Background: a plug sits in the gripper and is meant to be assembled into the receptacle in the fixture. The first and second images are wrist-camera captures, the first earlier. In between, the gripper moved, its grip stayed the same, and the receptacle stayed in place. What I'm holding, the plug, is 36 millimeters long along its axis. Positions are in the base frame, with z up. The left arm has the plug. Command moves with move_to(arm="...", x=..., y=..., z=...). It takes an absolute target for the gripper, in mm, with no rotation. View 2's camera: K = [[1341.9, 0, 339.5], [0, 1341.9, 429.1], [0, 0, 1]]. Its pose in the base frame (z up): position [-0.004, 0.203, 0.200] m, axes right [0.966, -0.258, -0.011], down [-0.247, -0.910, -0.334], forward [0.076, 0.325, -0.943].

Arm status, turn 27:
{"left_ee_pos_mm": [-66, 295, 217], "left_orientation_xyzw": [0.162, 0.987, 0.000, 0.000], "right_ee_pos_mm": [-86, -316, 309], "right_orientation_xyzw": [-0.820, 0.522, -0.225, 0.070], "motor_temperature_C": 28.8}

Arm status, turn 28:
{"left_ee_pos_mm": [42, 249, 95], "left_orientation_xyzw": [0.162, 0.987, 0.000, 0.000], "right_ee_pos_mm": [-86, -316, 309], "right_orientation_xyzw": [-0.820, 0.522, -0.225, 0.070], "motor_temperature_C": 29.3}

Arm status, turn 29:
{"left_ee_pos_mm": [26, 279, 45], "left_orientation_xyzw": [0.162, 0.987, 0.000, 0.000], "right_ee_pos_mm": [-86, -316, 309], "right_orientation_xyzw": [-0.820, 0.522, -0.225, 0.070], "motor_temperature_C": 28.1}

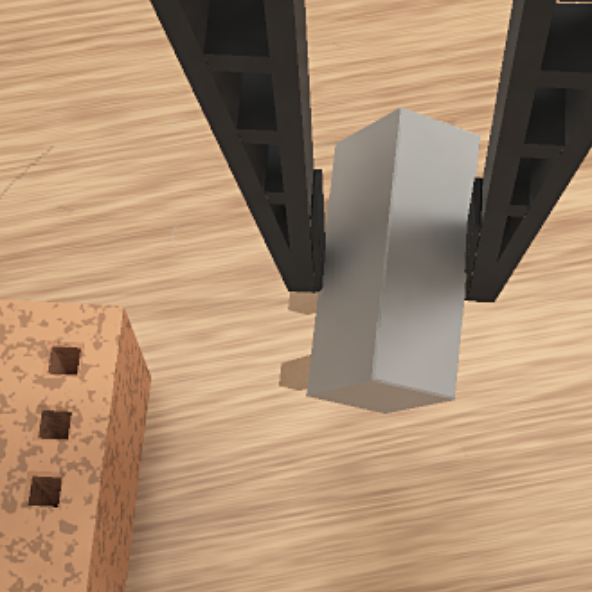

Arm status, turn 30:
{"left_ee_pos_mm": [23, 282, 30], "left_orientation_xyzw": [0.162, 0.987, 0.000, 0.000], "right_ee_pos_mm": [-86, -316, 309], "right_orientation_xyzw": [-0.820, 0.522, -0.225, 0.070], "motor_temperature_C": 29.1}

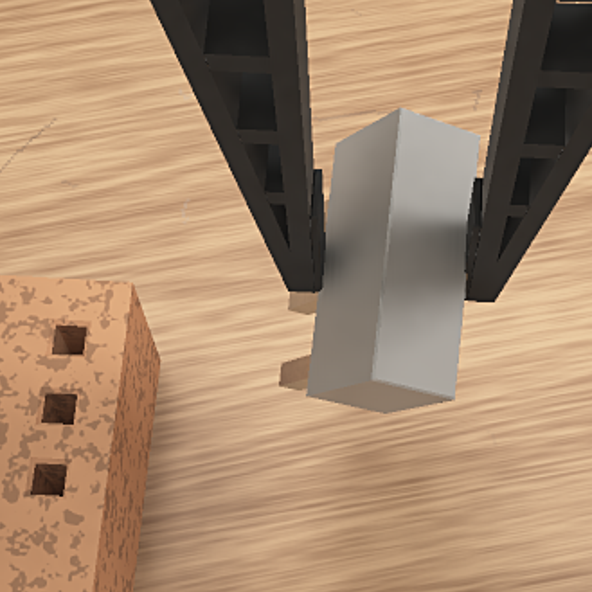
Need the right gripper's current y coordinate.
-316 mm
